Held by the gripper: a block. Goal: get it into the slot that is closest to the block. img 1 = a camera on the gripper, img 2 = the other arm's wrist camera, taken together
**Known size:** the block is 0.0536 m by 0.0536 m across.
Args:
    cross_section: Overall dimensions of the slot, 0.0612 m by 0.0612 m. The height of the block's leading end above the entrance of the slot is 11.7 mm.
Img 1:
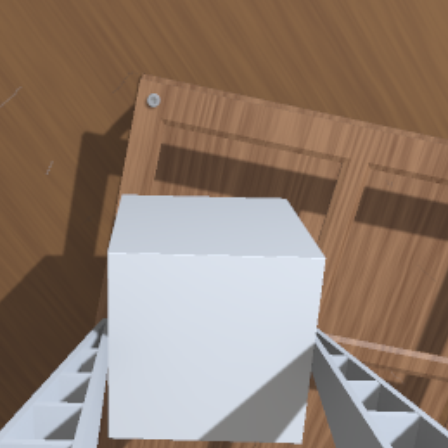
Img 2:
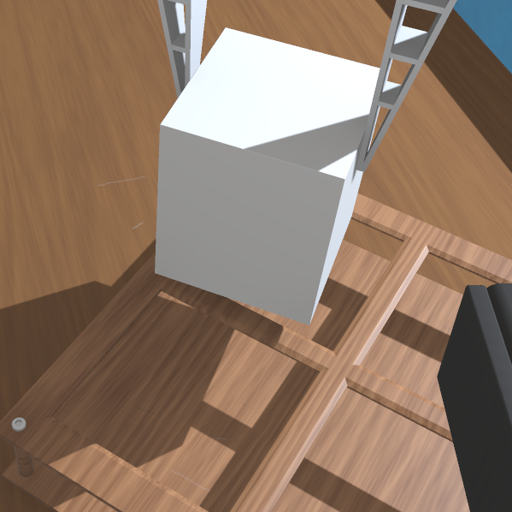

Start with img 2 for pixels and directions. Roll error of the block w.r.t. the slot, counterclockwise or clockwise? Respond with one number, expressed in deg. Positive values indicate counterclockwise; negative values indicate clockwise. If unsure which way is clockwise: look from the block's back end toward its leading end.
10
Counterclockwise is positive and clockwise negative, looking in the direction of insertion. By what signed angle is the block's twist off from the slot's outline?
+10°
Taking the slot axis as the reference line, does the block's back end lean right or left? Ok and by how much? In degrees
0°
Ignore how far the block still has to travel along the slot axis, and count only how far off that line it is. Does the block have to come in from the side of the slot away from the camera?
No
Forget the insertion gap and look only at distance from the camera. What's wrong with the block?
Too close to the camera.
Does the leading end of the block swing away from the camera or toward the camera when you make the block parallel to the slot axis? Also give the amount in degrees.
0°
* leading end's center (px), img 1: [199, 274]
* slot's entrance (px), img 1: [232, 232]
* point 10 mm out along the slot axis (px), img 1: [234, 240]
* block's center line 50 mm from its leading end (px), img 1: [207, 333]
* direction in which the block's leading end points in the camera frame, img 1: [0.02, -0.42, 0.91]
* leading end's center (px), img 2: [256, 243]
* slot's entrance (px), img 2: [293, 254]
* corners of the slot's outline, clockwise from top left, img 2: [260, 174], [404, 238], [333, 349], [176, 270]
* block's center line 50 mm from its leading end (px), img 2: [274, 131]
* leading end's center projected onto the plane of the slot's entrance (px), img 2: [253, 266]
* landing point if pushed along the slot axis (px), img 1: [198, 263]
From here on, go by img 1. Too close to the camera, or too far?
Too far.
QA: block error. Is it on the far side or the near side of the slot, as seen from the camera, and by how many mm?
Far side, 8.4 mm
